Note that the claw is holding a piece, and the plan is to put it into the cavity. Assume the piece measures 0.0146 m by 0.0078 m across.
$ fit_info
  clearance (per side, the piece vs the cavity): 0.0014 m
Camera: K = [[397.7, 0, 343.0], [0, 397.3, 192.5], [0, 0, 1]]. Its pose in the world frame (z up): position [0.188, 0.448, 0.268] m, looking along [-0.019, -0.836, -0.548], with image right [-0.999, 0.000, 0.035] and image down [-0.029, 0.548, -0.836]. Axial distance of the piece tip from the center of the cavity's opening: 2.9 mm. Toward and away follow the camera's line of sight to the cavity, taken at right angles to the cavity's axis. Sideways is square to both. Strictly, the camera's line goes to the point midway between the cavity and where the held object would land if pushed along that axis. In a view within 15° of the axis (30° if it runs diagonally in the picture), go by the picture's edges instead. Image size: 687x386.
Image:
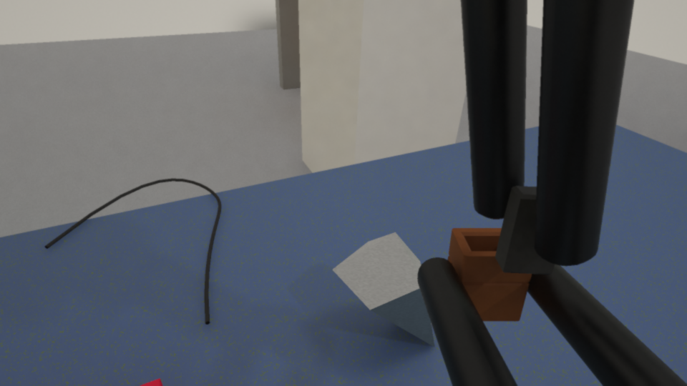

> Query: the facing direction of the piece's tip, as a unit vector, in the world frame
[0.00, 0.15, -0.99]
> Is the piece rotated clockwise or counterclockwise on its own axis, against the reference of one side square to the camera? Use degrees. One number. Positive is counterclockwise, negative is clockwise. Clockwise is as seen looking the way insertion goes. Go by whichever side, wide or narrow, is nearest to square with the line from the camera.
27
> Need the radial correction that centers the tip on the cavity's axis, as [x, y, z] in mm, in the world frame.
[2.1, -19.3, -2.4]
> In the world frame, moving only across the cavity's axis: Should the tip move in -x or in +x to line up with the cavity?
+x
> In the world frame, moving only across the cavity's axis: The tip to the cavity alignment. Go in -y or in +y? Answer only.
-y
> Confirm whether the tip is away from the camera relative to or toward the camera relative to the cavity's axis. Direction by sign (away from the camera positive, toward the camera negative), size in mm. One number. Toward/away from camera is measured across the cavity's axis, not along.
-16.4
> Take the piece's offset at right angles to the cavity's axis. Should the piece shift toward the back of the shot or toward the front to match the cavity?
Toward the back
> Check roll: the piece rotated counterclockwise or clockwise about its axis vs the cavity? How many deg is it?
2° clockwise
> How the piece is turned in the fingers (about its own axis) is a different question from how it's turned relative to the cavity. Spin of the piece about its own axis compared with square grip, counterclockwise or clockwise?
Clockwise
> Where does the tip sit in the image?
[521, 267]
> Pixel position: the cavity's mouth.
[492, 241]
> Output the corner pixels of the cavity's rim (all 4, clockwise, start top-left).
[463, 233], [510, 233], [522, 249], [472, 249]
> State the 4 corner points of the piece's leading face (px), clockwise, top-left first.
[498, 261], [538, 263], [546, 274], [504, 272]
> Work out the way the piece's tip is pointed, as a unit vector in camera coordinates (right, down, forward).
[-0.03, 0.91, 0.42]
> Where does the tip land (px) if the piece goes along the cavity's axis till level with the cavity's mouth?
[520, 275]
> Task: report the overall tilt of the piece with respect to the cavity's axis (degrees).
2
